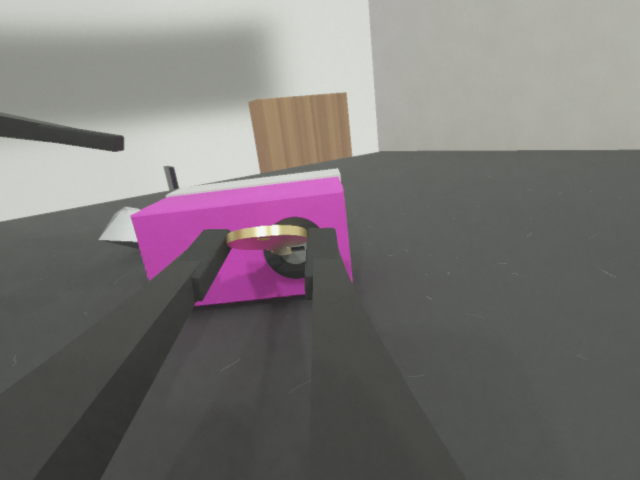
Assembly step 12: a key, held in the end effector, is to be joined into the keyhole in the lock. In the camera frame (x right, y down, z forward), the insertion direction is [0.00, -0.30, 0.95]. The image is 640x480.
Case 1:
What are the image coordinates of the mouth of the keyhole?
(295, 249)
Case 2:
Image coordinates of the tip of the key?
(283, 253)
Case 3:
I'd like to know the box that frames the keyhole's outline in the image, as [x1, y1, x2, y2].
[285, 245, 305, 252]
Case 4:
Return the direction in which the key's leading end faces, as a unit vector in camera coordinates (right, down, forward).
[0.04, 0.17, 0.99]
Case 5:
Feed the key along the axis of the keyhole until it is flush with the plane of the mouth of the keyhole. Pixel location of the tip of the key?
(283, 252)
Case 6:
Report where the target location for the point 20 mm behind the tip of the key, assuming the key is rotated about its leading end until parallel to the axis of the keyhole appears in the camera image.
(278, 271)
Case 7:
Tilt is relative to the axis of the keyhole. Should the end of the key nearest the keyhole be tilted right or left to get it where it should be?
left
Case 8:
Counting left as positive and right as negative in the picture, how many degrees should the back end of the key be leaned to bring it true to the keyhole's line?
-9°
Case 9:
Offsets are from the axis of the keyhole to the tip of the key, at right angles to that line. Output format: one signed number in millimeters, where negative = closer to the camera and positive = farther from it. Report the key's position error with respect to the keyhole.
2.9
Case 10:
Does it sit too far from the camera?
Yes.
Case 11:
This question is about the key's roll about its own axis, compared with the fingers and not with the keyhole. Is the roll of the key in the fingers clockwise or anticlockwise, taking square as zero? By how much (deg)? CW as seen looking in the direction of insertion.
anticlockwise, 5 deg
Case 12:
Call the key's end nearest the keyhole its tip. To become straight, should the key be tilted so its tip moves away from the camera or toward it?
It should be tilted so its tip moves toward the camera.
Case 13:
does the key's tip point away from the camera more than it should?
yes
